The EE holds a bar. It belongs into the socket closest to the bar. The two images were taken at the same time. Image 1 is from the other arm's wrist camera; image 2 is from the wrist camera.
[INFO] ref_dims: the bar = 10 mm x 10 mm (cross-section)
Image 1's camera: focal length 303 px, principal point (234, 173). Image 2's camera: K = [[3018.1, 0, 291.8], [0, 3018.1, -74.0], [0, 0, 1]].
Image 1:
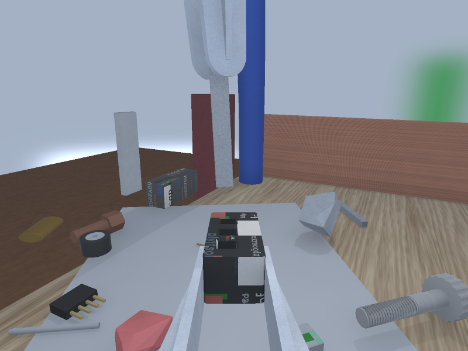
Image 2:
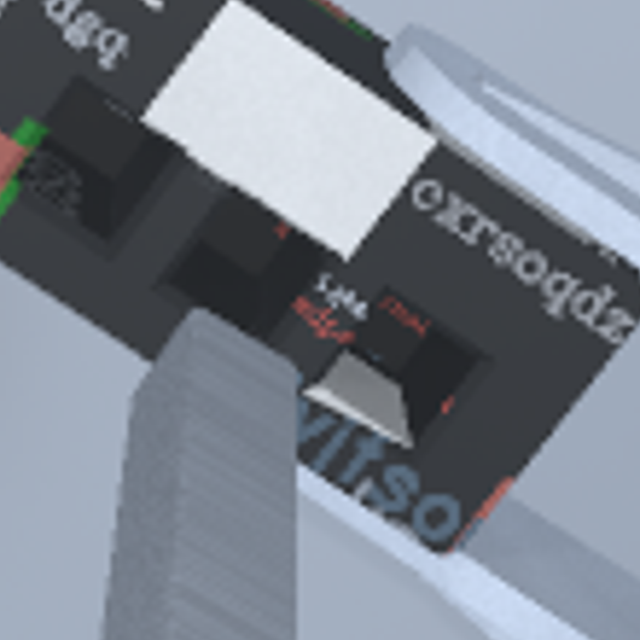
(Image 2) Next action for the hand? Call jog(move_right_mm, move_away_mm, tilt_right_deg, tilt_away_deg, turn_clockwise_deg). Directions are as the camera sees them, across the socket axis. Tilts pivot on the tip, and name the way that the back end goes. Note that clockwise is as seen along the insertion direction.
jog(3.3, 0.5, 2, -2, 3)
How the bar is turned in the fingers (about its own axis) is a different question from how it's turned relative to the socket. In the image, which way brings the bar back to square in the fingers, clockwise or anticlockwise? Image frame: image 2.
anticlockwise
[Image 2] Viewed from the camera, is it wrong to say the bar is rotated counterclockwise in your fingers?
Yes
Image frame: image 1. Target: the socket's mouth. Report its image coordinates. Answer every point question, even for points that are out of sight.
(227, 230)
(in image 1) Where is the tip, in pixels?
(224, 184)
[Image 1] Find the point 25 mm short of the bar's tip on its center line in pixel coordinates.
(222, 142)
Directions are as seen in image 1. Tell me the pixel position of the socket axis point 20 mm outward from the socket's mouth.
(227, 199)
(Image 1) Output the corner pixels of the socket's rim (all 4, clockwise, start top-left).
(219, 227), (236, 227), (236, 234), (218, 234)
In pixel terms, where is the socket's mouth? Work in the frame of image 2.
(248, 273)
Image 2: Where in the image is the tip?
(213, 384)
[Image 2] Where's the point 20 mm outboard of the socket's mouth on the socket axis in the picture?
(253, 352)
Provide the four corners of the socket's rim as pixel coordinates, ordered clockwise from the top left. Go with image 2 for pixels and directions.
(235, 195), (330, 260), (261, 350), (166, 286)
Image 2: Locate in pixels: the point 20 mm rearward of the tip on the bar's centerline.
(207, 490)
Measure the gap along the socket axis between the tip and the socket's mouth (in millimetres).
27.9
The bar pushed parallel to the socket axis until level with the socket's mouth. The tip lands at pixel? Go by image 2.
(211, 270)
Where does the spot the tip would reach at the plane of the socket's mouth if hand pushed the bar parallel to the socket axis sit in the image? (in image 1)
(224, 228)
